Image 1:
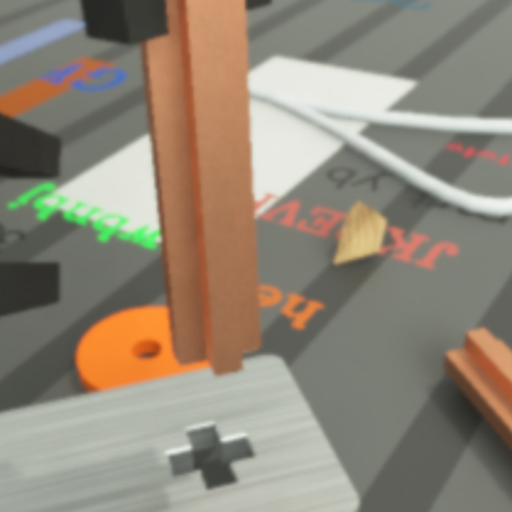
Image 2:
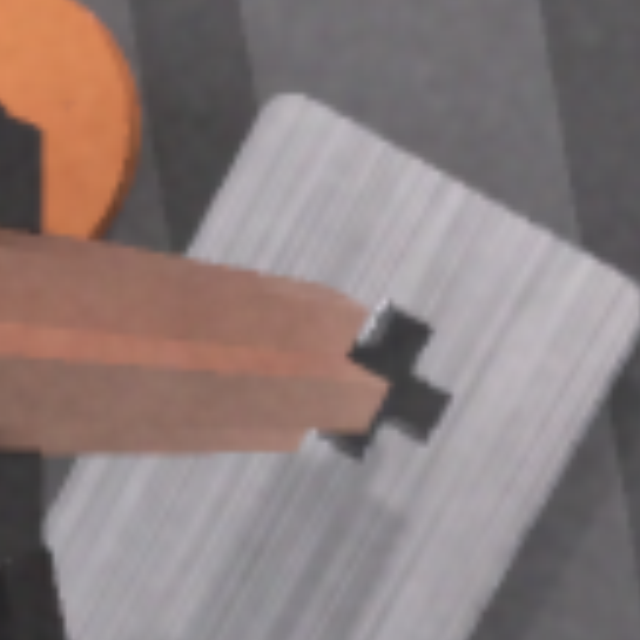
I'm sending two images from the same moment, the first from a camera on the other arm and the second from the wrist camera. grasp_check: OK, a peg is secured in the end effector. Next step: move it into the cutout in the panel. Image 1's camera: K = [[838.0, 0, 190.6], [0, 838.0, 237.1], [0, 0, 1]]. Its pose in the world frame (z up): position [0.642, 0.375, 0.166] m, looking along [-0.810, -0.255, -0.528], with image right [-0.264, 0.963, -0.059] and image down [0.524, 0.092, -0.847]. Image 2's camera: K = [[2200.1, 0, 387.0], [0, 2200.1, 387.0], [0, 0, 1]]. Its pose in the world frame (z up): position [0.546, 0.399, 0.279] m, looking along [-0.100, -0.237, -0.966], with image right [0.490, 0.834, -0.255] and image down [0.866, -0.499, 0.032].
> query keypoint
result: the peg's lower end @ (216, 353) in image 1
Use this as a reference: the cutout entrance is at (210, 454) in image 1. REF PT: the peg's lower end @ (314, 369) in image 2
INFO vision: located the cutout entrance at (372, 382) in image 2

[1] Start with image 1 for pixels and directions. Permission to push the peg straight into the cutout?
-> Not yet. Tilt the peg's rear end 6 degrees toward the viewer, pivoting on its tip. Shift the peg 2.5 mm to the left and 0.7 mm toward the viewer. Then push it straight in.
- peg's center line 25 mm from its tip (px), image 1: (208, 242)
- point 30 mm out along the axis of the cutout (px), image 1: (203, 346)
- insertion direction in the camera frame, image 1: [0.06, 0.85, 0.53]
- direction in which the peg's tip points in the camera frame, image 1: [0.08, 0.89, 0.44]
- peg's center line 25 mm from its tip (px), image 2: (218, 360)
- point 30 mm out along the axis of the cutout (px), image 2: (296, 391)
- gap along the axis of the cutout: 27.4 mm
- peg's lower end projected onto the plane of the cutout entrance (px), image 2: (382, 363)
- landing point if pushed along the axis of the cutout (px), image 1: (222, 451)
